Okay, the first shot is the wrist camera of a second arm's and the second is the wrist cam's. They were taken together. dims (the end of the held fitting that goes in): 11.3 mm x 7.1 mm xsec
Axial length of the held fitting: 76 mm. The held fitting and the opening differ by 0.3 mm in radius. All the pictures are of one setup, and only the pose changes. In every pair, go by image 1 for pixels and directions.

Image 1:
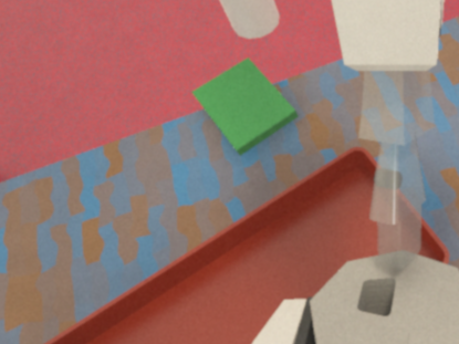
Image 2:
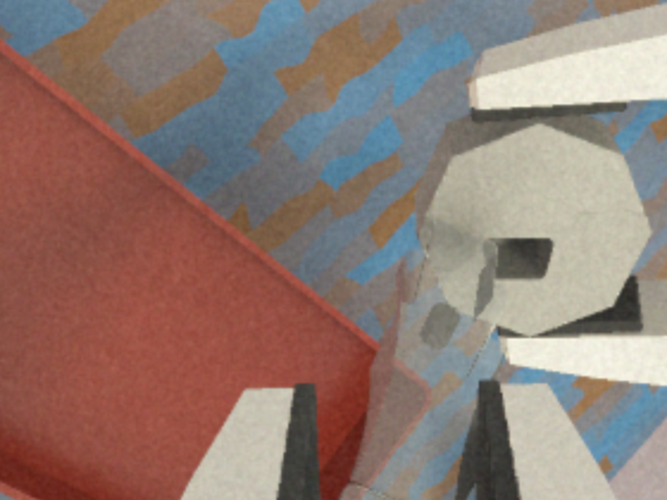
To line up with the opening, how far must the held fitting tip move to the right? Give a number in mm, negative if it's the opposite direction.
-5.7
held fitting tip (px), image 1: (398, 255)

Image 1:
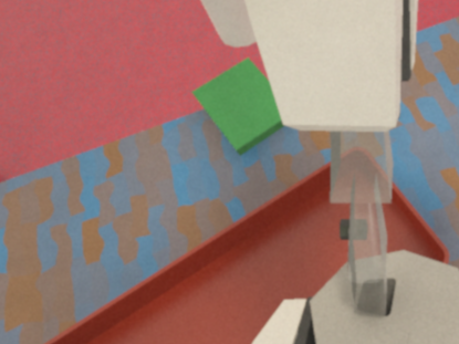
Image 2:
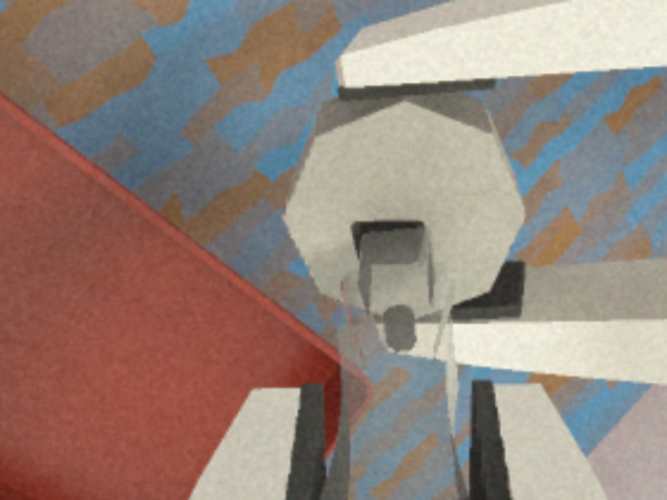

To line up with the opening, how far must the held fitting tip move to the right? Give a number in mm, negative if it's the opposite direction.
1.4
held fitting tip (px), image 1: (370, 299)

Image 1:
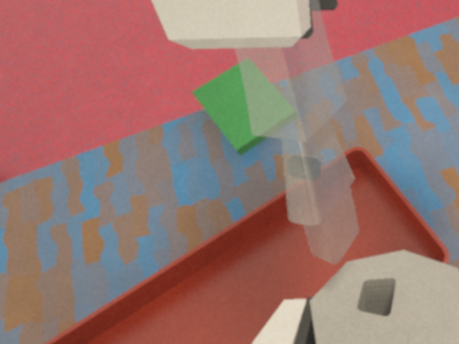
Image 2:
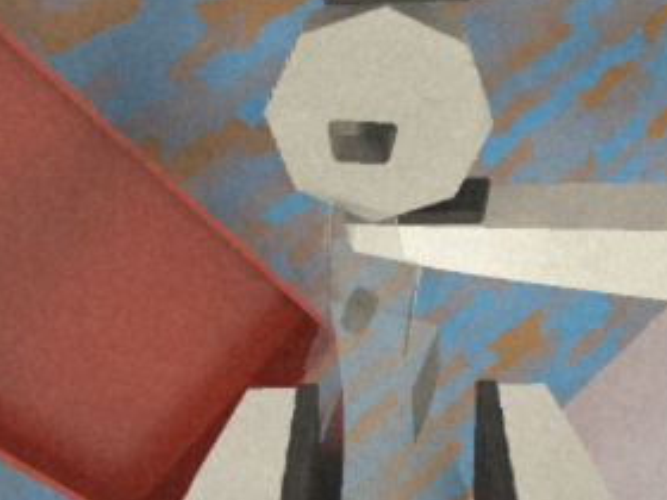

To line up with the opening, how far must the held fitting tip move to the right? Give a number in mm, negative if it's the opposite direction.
8.1
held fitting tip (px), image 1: (335, 243)

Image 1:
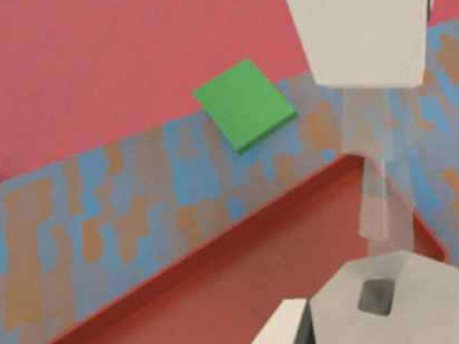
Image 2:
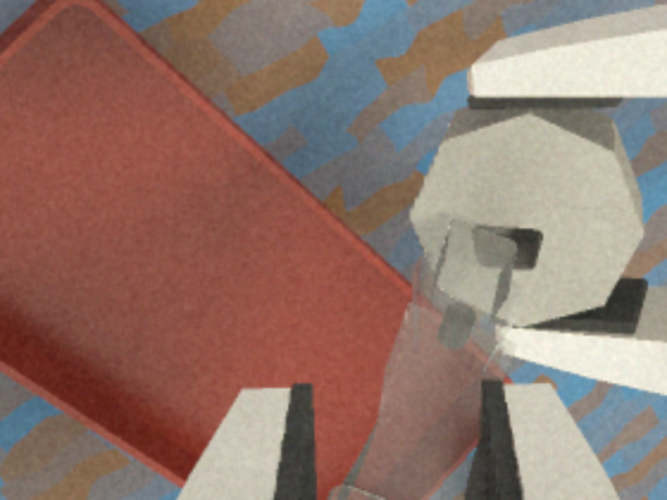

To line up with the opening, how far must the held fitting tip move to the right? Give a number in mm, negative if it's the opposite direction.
-3.7
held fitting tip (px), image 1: (390, 262)

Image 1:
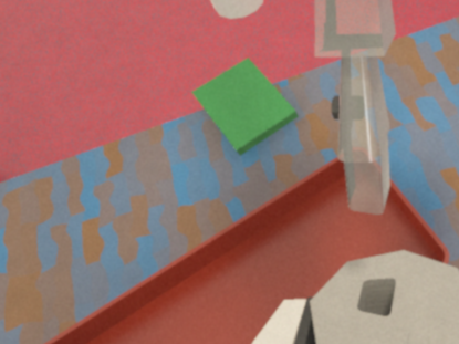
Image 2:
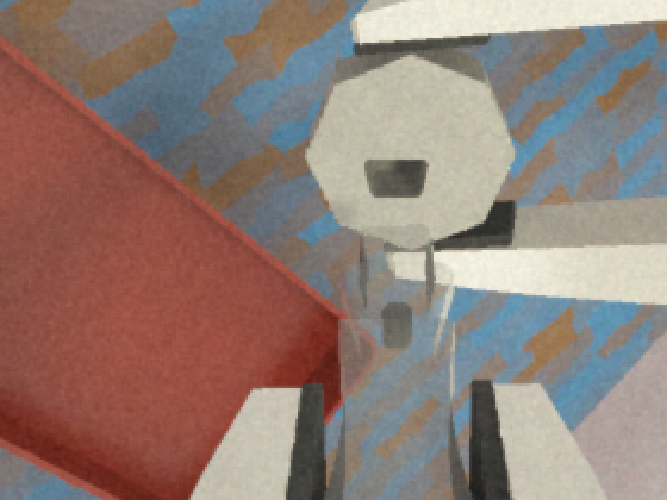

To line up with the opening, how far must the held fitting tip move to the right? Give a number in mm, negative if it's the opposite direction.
0.0
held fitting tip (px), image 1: (369, 198)
